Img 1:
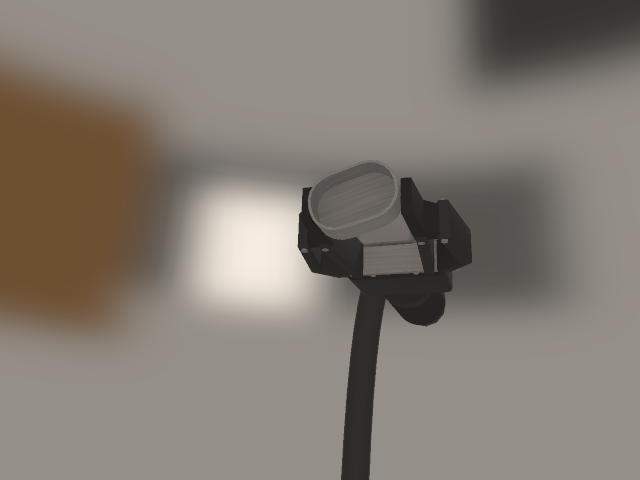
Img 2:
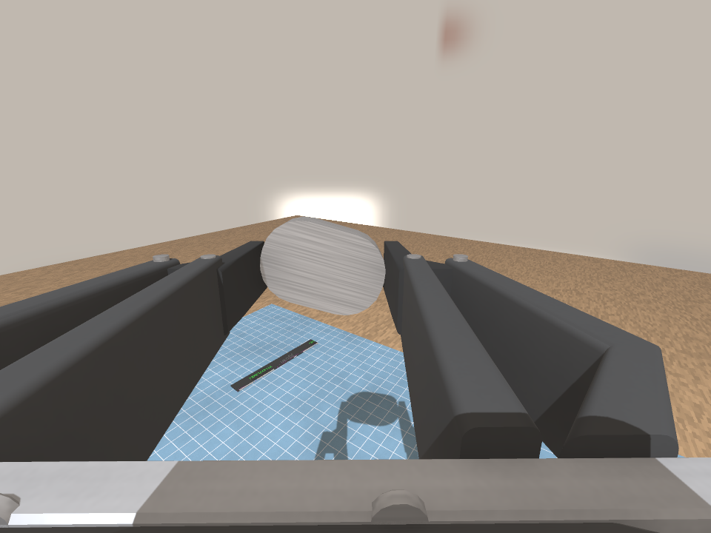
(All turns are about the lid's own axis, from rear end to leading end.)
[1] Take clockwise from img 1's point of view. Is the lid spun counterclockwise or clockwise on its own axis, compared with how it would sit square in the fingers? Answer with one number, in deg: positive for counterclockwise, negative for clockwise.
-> 16.0
